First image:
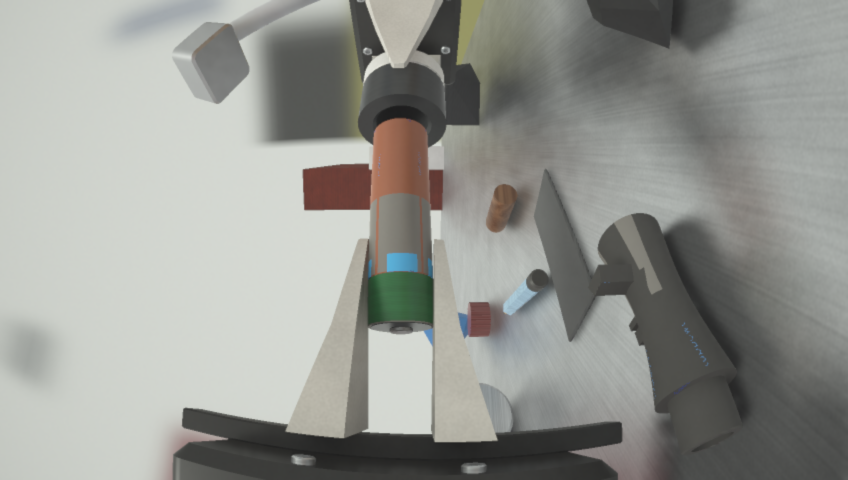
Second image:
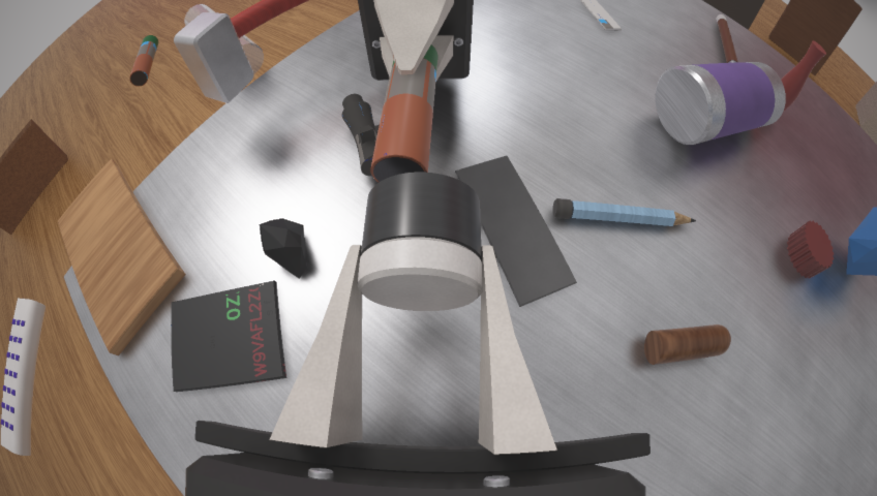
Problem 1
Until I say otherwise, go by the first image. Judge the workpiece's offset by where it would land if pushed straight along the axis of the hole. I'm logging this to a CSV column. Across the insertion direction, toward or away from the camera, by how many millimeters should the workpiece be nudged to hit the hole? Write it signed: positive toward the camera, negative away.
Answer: -8.3

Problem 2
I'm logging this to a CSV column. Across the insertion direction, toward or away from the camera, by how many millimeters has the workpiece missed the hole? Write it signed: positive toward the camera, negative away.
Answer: 8.3

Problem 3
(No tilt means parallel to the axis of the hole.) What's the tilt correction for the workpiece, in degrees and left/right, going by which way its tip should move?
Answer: 2° right

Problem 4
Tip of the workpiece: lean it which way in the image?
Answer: Right

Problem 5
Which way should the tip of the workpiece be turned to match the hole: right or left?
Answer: Right
